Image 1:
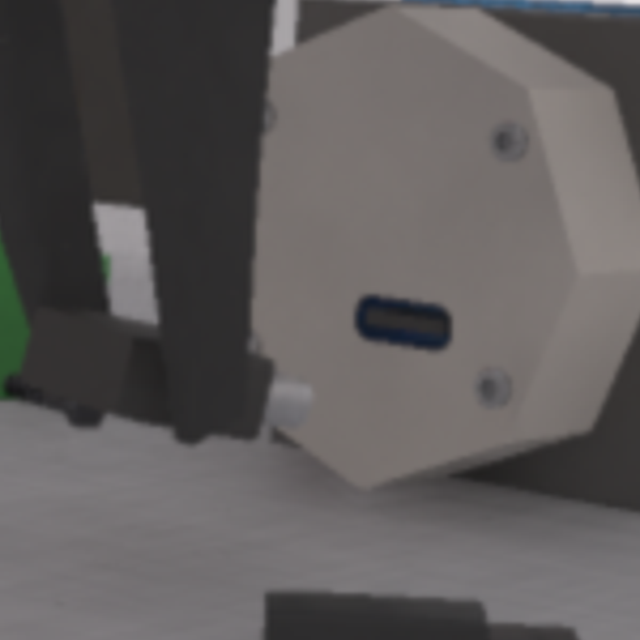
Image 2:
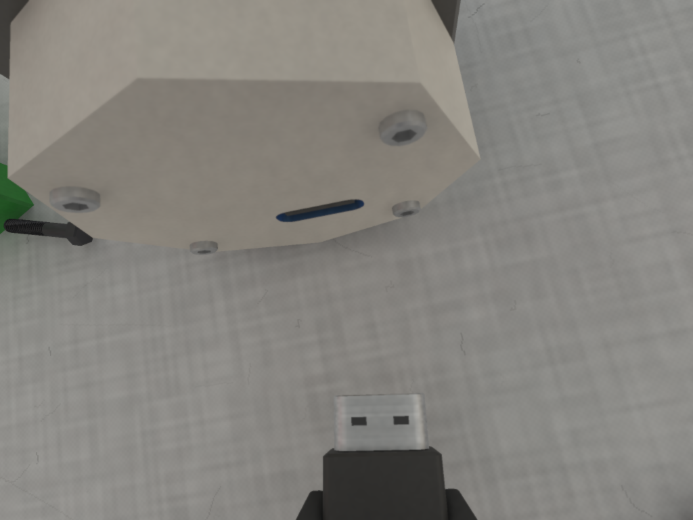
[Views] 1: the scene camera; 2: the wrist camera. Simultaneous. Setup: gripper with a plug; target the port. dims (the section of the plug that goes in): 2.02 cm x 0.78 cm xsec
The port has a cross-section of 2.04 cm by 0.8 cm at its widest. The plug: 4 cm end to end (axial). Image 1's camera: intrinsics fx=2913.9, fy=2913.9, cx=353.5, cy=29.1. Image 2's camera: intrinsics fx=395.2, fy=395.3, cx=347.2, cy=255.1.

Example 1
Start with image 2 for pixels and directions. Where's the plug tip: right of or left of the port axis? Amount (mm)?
right, 6.9 mm

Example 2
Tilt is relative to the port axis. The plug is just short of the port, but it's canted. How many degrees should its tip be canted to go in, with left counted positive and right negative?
+7°

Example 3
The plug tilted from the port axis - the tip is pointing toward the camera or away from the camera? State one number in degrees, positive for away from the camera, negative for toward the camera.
+10

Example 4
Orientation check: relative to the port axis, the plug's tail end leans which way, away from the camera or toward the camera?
toward

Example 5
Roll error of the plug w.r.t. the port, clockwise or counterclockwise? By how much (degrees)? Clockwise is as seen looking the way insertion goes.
clockwise, 6 deg

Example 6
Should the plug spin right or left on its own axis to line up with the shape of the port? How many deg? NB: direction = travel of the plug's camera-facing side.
left, 6 deg

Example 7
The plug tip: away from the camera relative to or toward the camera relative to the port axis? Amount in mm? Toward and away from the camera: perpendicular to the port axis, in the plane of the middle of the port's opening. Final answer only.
away, 6.8 mm

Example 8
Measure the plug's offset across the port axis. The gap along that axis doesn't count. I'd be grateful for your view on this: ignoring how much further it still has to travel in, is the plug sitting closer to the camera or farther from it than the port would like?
farther
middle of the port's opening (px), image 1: (403, 322)
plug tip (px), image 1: (266, 393)
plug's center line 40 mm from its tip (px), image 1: (76, 359)
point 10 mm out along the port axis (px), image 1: (366, 326)
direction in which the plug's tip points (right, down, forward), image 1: [0.66, 0.21, 0.72]
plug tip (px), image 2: (378, 394)
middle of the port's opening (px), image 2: (320, 211)
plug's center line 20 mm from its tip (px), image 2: (383, 496)
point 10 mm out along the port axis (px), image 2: (326, 253)
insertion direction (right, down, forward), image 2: [-0.15, -0.97, 0.19]
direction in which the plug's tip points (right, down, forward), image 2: [-0.02, -0.93, 0.36]
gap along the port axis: 42.4 mm
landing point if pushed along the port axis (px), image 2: (350, 215)
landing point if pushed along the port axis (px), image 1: (428, 373)

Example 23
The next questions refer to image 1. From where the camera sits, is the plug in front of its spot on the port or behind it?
in front

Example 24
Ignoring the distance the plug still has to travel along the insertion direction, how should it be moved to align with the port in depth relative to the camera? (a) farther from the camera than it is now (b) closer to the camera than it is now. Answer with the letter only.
a

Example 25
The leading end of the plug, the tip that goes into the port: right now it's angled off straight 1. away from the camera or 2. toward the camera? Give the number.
2

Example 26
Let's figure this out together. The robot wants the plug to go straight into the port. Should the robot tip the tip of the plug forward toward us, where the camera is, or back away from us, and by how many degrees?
Back away from us, 3 degrees.
